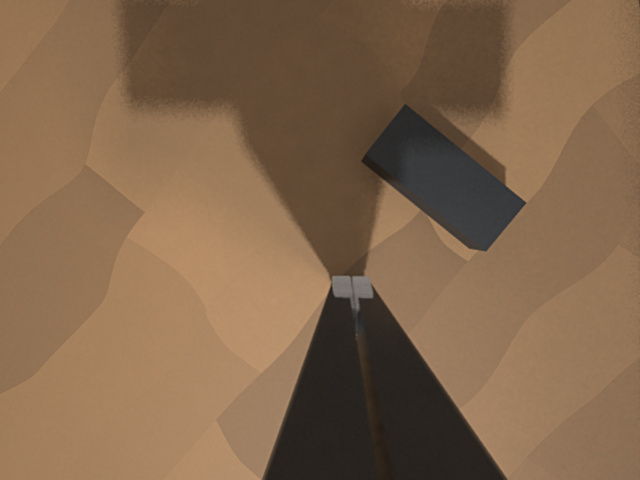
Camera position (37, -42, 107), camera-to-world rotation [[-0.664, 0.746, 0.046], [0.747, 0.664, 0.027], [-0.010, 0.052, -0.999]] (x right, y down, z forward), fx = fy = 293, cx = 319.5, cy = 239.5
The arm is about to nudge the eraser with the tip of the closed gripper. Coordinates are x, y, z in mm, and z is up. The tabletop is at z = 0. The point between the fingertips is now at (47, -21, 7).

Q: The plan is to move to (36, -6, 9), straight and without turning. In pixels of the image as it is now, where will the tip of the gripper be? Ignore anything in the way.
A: (405, 291)

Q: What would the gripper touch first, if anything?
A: Nothing

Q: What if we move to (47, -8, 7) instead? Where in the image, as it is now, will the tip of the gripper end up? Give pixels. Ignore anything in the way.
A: (378, 312)
